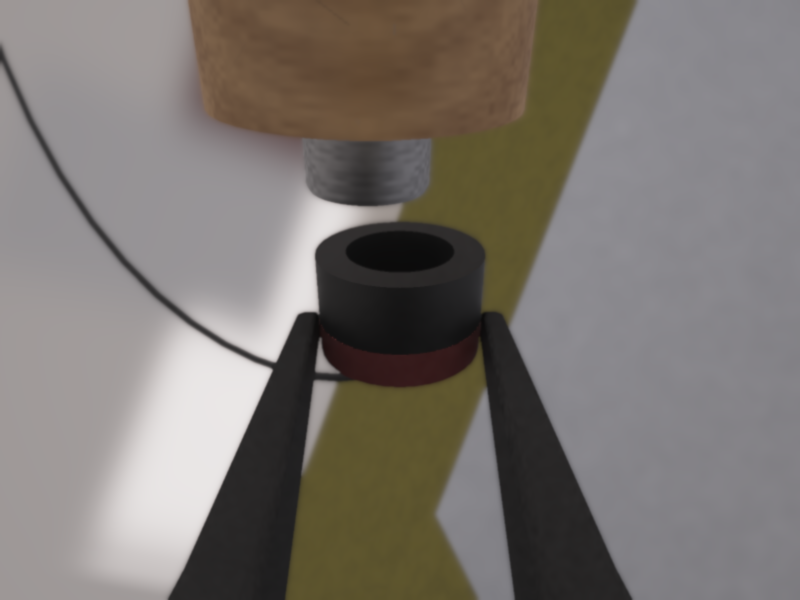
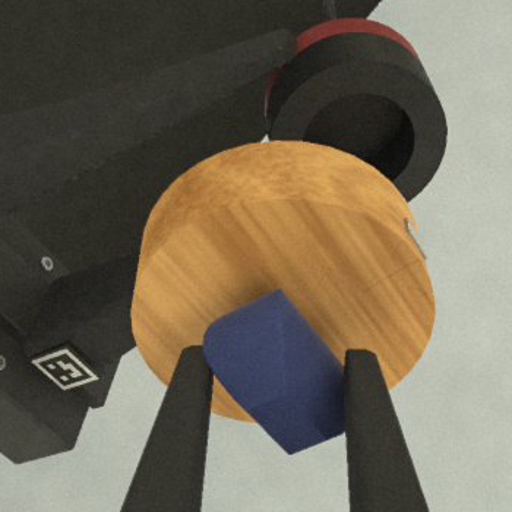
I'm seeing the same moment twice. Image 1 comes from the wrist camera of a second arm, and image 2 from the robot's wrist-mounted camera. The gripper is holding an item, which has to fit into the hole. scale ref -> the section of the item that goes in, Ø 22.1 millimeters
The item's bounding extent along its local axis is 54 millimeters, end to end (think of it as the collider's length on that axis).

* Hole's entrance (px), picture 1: (399, 249)
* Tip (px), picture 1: (367, 186)
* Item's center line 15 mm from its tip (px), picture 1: (366, 98)
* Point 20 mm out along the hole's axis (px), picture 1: (399, 160)
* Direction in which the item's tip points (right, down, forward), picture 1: [-0.02, 0.87, 0.50]
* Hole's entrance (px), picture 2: (358, 146)
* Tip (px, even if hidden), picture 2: (277, 217)
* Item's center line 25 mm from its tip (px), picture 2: (281, 299)
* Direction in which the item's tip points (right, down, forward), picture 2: [0.00, -0.66, 0.75]
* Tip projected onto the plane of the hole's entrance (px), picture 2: (272, 168)
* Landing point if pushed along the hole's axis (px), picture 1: (370, 285)
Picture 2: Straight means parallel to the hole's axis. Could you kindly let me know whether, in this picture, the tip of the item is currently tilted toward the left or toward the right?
The tip is tilted toward the right.
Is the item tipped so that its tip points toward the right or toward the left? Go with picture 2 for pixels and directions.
Its tip points toward the right.
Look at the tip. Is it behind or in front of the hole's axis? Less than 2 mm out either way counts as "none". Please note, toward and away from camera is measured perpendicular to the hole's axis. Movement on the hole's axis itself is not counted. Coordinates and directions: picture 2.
none
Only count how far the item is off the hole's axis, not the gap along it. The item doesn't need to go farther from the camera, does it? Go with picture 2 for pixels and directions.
No, it doesn't.
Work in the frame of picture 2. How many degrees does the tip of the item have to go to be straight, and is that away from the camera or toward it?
2°, away from the camera
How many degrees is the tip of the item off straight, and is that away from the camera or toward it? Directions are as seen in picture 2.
2°, toward the camera
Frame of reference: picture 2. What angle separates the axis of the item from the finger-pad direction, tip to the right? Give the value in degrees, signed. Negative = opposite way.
-2
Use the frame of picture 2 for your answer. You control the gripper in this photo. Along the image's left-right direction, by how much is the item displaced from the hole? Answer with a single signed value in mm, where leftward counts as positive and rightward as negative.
+19.0 mm
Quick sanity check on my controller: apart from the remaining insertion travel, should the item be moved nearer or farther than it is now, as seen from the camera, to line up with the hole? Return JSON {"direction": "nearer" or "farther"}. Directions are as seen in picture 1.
{"direction": "farther"}
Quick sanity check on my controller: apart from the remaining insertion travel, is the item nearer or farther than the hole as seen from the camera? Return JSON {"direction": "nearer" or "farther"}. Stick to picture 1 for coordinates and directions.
{"direction": "nearer"}
